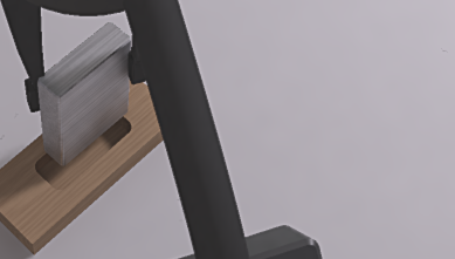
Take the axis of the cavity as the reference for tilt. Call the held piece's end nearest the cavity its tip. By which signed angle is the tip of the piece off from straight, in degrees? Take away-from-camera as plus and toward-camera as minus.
-6°
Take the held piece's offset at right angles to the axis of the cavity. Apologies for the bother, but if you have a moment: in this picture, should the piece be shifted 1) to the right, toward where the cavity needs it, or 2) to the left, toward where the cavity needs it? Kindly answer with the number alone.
2
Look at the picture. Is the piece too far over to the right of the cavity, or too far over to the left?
right
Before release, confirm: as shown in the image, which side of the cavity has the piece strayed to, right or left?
Right
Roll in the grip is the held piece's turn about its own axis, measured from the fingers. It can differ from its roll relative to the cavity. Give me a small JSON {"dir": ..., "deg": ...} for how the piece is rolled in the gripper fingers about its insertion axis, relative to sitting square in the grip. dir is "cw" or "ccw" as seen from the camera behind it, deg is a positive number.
{"dir": "ccw", "deg": 27}
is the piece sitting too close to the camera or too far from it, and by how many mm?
too far from the camera, 6 mm
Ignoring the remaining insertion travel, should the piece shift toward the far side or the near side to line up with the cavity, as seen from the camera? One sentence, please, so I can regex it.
It should shift toward the near side.
